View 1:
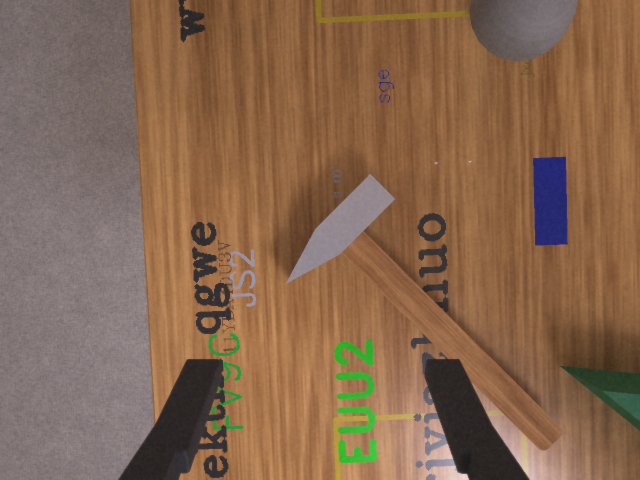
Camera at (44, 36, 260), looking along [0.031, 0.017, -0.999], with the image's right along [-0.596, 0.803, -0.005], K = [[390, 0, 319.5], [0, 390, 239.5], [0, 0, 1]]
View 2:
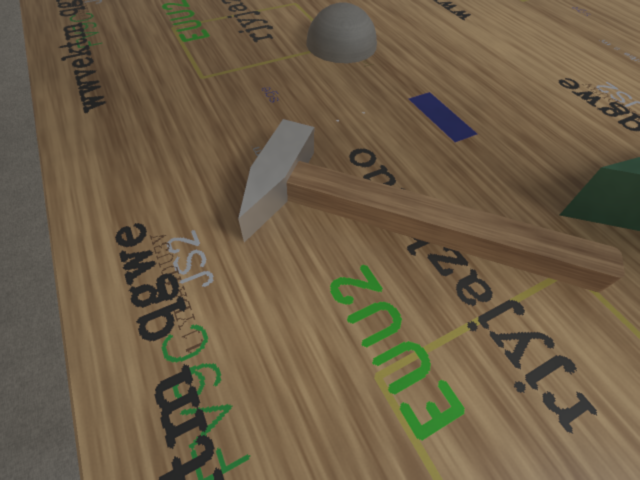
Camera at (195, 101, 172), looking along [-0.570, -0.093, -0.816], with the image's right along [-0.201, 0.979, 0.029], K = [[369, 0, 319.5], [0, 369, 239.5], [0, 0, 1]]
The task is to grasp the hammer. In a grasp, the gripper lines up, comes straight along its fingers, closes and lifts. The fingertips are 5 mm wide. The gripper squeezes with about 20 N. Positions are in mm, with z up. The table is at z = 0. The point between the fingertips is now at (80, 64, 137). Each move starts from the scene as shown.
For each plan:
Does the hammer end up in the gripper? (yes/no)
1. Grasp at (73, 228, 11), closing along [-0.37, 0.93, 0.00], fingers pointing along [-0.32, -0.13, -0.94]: no
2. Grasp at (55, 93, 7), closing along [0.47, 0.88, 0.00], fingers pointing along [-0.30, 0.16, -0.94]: no
